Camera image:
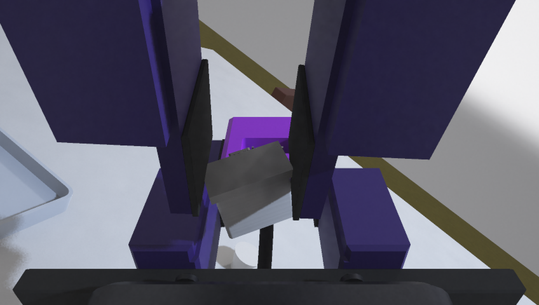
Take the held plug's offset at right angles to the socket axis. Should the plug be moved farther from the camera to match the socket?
Yes

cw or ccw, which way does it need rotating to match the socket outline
cw

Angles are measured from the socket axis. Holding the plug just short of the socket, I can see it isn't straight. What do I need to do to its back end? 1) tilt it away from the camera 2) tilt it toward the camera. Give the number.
1

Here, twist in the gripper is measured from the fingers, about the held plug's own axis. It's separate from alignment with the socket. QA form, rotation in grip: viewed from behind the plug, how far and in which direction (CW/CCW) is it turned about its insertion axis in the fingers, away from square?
18° CCW

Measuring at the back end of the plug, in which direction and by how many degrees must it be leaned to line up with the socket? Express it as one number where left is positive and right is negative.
-8°

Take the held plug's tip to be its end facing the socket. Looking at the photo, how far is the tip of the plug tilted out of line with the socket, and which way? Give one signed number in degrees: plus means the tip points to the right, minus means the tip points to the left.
8°

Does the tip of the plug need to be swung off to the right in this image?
No.

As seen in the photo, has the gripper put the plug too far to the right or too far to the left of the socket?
It has put it too far to the left.

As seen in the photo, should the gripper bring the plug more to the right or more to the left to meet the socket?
It should bring it more to the right.

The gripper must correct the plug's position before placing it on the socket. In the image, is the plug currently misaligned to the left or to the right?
To the left
